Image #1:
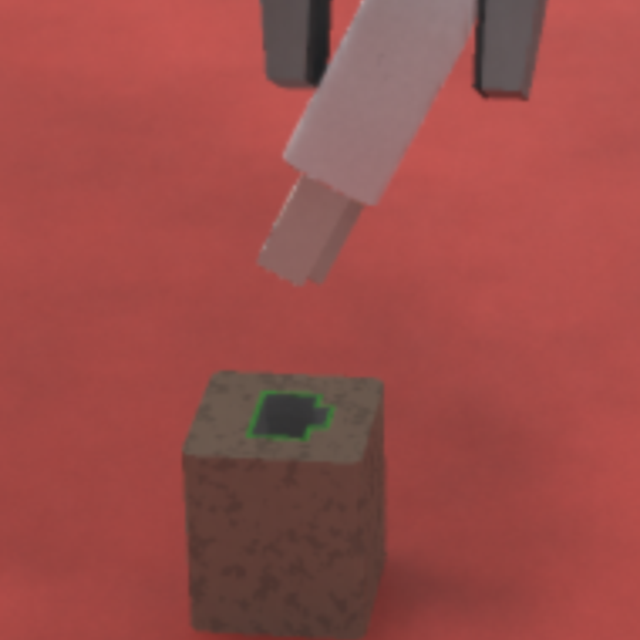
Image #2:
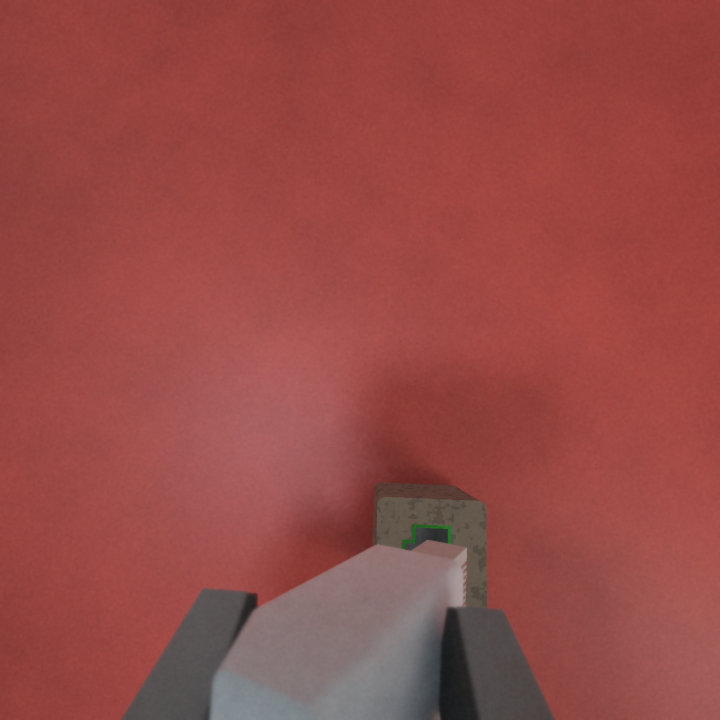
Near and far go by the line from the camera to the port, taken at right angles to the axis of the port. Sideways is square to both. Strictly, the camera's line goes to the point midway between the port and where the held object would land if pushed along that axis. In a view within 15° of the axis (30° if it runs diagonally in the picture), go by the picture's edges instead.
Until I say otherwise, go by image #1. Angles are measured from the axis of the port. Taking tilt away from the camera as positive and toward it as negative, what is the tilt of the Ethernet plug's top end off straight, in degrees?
-4°
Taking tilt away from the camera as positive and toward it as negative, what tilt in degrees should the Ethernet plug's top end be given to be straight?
+4°
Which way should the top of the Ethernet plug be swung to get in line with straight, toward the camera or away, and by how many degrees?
Away from the camera, 4°
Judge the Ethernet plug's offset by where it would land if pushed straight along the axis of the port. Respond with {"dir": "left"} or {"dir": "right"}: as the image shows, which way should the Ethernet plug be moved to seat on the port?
{"dir": "left"}
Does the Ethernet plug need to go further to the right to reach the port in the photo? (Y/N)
N
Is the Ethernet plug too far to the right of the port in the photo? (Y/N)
Y
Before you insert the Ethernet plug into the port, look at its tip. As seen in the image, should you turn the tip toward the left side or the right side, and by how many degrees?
The right side, 27 degrees
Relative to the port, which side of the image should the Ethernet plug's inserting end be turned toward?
Right
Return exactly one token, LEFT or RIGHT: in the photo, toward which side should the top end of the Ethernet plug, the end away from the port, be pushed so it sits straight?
LEFT
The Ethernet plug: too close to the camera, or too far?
Too close
